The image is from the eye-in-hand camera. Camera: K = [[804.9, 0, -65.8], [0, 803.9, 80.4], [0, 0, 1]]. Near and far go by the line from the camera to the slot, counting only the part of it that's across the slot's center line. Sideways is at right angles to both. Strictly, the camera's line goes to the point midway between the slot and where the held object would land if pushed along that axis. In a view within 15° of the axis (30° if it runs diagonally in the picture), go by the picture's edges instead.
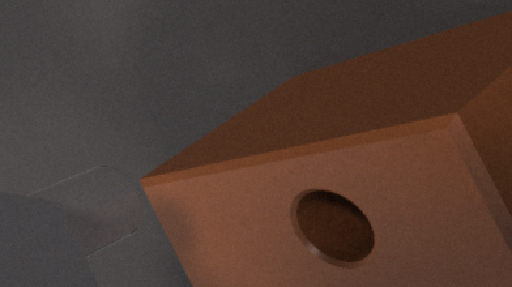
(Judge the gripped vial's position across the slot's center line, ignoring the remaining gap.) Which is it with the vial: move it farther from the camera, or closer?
Move it closer to the camera, 4 mm.
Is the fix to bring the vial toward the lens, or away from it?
Toward the lens, 4 mm.
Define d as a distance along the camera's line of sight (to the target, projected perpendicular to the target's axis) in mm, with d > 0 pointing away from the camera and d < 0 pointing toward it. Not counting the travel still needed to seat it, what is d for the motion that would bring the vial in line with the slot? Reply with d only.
-4
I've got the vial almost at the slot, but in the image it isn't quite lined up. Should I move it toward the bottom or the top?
bottom
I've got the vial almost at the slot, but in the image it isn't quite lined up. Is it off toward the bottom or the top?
top
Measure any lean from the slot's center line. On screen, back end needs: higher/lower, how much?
Lower, 6.5°
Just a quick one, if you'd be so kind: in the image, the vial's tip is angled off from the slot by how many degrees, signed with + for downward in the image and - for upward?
+6.5°
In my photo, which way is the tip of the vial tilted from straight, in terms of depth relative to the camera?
Away from the camera
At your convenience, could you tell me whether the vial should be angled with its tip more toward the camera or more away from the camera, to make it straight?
Toward
